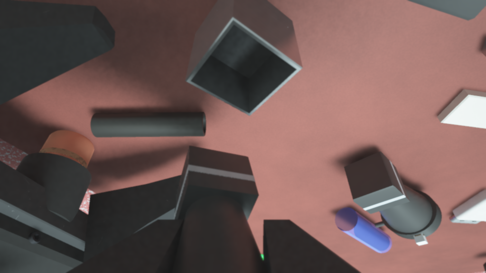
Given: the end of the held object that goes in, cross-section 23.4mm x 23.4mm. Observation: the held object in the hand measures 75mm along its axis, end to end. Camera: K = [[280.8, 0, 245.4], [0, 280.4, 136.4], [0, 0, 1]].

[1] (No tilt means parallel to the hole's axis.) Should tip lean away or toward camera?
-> toward
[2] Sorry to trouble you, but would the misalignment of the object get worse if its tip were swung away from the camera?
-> Yes
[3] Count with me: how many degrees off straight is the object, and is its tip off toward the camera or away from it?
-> 19.0 degrees, away from the camera.
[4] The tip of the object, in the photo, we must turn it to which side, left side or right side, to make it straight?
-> right
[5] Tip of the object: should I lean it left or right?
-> Right.
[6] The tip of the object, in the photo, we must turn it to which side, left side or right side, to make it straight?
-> right
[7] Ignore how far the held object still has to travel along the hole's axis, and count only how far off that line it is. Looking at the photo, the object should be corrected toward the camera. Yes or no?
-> Yes
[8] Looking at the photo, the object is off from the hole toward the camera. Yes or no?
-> No
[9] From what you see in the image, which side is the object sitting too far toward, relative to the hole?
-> The left
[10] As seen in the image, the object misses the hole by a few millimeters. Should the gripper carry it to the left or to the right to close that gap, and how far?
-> To the right, 8.8 mm
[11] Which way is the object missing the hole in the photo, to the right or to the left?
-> It's missing it to the left.
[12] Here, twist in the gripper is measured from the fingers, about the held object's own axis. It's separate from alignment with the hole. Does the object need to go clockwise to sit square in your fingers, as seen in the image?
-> No
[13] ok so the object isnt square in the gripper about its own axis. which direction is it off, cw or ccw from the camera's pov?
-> cw
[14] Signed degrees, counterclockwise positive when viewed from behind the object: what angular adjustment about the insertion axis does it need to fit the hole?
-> -17.4
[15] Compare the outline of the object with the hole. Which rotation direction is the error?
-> Counterclockwise
